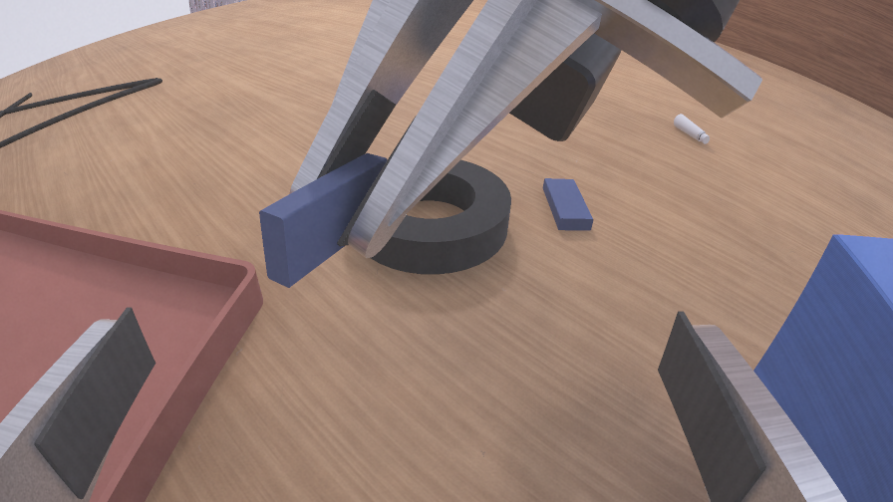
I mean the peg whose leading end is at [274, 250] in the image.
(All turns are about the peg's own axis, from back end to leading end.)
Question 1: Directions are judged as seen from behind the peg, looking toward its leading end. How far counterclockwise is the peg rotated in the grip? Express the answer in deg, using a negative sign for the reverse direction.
-19.3
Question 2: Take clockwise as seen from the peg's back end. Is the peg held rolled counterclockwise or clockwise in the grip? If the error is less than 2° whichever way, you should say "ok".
clockwise
